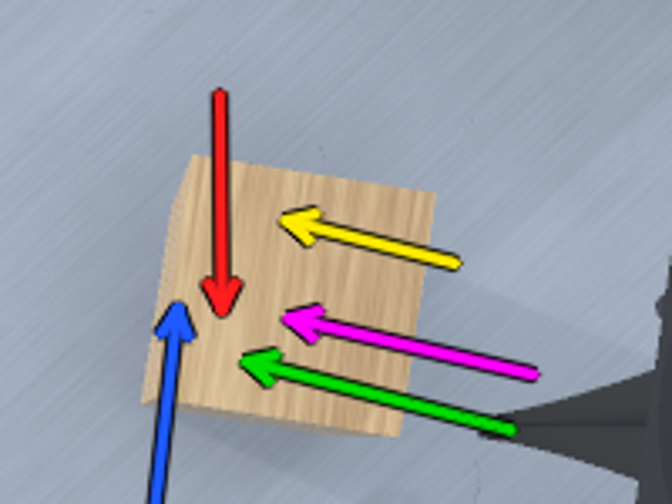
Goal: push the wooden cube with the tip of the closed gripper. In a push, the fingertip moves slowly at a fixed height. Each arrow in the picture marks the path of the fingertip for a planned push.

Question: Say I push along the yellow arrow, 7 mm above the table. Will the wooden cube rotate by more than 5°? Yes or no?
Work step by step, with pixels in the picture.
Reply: The push goes from (455, 263) to (286, 220).
In the picture, it goes mostly left.
The center of mass is at (272, 310). Projected to the push's height, it's at (259, 319).
The push's line passes above the center of mass.
Pushing left, above the center of mass, turns it counterclockwise.
Answer: Yes
